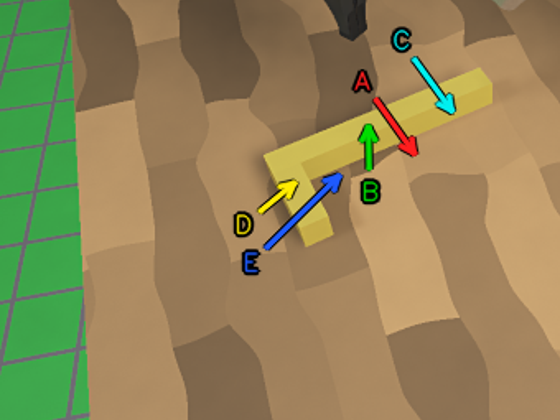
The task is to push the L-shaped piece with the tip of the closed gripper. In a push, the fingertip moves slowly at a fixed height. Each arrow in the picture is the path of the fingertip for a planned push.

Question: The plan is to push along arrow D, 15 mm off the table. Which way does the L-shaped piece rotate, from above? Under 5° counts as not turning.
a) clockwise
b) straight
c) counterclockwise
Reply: b
